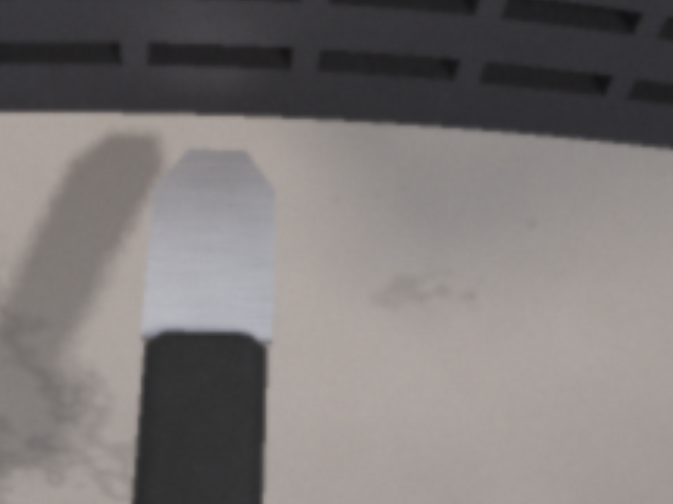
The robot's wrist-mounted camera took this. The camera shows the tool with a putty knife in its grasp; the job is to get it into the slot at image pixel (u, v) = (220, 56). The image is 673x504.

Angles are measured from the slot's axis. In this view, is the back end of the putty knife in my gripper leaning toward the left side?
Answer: Yes
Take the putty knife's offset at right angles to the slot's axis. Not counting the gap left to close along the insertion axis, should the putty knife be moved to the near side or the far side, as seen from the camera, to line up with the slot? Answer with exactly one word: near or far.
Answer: near
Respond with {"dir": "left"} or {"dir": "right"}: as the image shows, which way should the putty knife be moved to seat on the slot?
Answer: {"dir": "right"}
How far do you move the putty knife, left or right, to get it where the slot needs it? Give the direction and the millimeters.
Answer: 0.7 mm right
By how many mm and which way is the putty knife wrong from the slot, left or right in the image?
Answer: 0.7 mm left
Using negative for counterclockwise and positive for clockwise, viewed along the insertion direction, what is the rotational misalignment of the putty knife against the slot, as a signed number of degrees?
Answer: -5.0°
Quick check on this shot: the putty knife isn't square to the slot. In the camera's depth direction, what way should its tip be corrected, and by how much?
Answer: Away from the camera, 5.3°
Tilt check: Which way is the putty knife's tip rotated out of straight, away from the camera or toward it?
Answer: The tip is rotated 5.3° toward the camera.
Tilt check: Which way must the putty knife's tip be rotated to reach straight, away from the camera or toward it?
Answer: The tip must be rotated 5.3° away from the camera.
